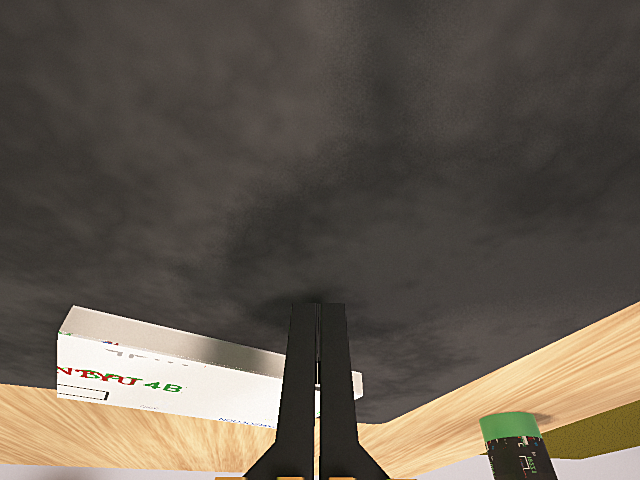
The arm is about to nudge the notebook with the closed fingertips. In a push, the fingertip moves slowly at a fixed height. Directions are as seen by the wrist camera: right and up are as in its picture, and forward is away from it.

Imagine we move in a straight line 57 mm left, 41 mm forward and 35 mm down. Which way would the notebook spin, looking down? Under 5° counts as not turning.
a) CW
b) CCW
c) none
b
